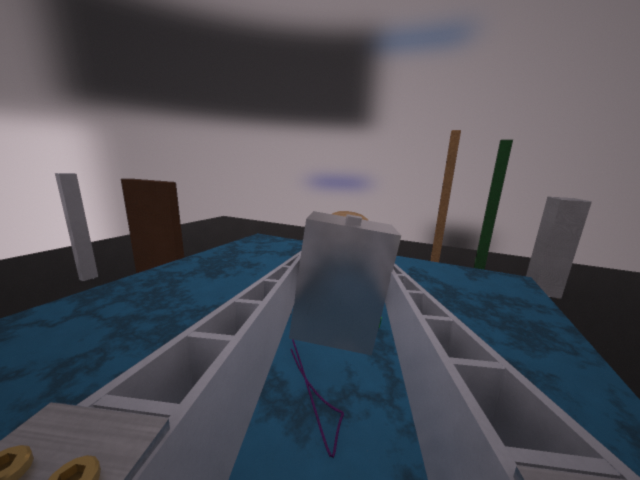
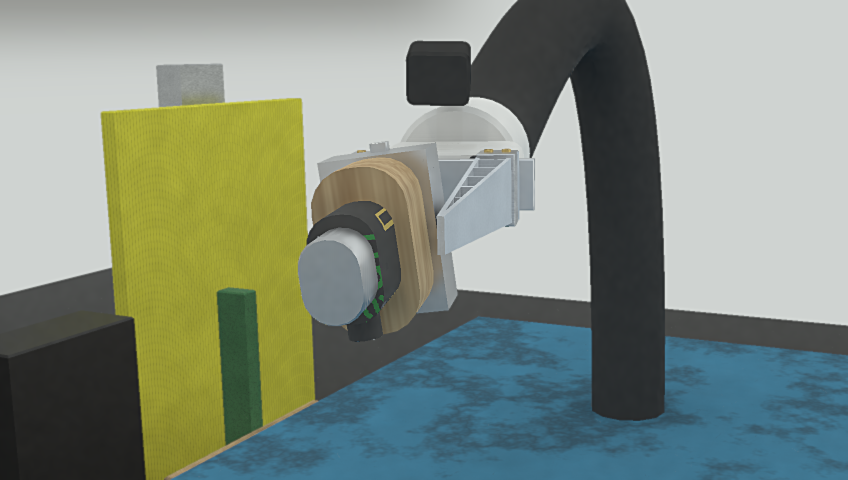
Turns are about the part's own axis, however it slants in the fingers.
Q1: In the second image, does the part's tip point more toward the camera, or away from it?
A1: toward
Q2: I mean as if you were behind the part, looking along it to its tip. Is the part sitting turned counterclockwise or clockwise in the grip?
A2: clockwise
